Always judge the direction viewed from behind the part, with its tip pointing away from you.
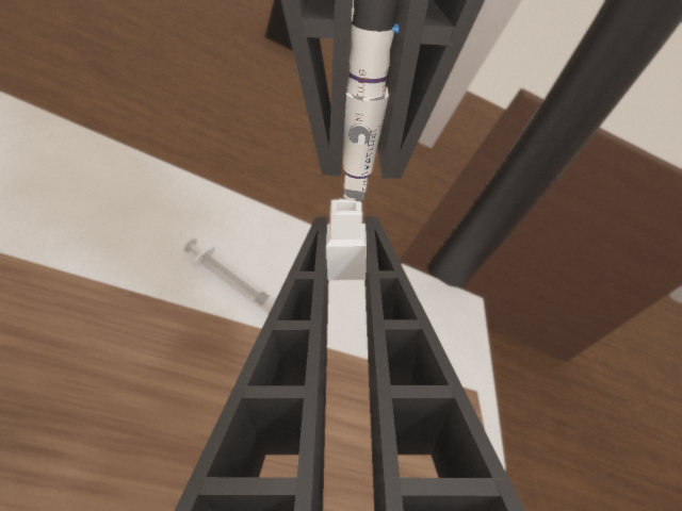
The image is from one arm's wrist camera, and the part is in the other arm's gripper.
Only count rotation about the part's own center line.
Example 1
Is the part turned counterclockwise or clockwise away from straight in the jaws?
Clockwise
